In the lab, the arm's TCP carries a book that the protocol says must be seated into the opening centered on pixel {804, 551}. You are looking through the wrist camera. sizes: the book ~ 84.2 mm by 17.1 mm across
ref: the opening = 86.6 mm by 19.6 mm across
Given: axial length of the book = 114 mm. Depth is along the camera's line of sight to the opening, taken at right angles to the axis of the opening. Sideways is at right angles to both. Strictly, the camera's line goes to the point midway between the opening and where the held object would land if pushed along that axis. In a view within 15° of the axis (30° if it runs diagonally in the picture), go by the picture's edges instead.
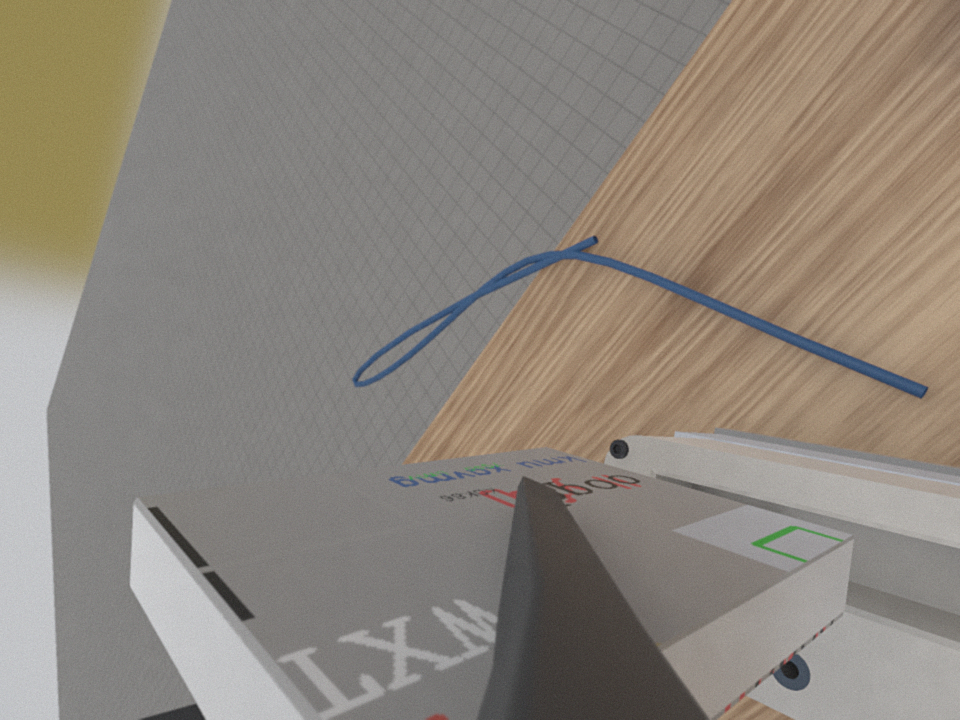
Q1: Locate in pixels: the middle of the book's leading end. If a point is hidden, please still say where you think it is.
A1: [666, 513]
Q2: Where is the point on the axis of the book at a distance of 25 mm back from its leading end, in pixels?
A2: [608, 531]
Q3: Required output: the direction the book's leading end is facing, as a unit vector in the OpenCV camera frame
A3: [0.74, 0.02, 0.67]
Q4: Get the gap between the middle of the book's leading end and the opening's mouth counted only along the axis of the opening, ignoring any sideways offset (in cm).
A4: 2.03
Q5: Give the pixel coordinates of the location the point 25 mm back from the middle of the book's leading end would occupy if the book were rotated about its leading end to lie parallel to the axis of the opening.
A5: [612, 521]
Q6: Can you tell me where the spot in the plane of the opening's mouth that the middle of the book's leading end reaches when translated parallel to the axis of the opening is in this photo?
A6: [701, 509]
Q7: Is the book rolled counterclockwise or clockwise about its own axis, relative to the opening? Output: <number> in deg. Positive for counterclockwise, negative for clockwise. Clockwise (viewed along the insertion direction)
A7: -1
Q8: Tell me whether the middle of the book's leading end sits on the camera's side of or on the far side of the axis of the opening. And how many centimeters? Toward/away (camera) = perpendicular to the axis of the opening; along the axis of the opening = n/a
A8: 2.27 cm to the far side
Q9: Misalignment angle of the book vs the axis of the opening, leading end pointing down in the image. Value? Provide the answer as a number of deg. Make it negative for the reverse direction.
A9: -4
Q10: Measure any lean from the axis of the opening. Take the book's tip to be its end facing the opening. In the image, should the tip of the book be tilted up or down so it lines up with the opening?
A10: down
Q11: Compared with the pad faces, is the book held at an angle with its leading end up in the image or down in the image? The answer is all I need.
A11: Up
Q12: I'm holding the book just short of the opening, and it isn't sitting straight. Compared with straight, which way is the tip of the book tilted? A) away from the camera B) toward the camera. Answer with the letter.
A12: B
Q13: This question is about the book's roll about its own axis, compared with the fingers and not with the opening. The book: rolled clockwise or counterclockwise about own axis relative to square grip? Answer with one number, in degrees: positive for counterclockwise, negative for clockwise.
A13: 19
